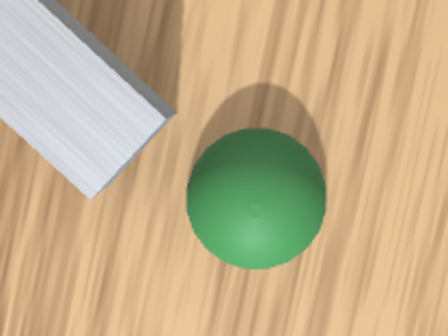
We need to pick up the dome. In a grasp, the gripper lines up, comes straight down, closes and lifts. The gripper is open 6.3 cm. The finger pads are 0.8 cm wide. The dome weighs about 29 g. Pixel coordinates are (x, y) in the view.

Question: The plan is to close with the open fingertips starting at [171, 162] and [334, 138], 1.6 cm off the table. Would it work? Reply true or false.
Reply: false
